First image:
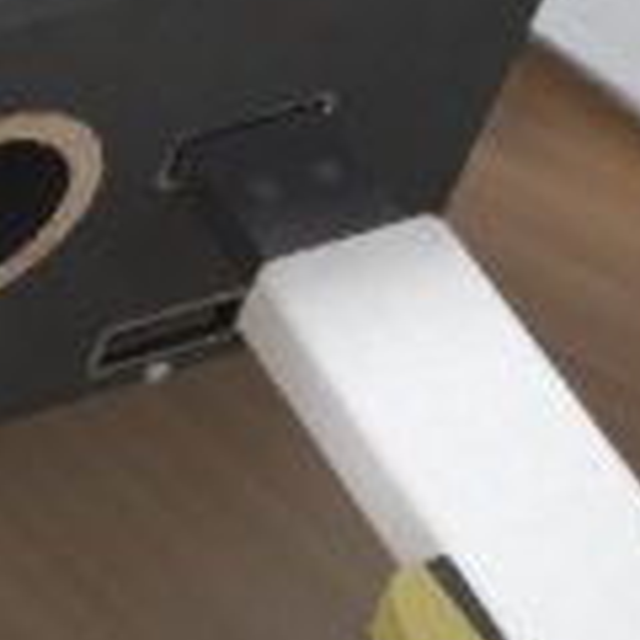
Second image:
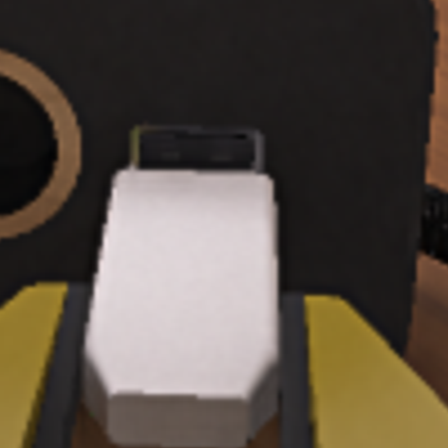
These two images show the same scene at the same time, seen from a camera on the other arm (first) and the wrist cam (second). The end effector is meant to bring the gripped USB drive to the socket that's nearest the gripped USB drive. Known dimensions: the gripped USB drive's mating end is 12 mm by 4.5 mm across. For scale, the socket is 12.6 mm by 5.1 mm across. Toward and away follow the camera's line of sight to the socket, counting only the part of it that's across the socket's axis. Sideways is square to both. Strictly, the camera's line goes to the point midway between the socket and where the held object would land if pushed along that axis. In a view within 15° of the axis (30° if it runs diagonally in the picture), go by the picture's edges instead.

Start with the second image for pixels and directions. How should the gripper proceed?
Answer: It's lined up and straight, so push it straight in.
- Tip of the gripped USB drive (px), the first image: (247, 141)
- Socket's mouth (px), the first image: (245, 141)
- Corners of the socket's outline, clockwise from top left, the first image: (180, 140), (326, 99), (308, 141), (164, 182)
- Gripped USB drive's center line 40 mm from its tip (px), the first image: (567, 593)
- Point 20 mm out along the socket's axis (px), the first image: (395, 354)
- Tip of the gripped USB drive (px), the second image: (196, 154)
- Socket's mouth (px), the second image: (196, 154)
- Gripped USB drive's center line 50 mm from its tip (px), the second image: (179, 408)
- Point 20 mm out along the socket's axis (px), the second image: (189, 237)
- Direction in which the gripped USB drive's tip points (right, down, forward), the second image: [0.03, -0.32, 0.95]
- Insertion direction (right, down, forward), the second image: [0.03, -0.32, 0.95]
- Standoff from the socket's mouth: 0.000 m
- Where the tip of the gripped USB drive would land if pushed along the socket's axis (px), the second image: (196, 153)
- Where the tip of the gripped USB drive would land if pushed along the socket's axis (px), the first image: (245, 139)
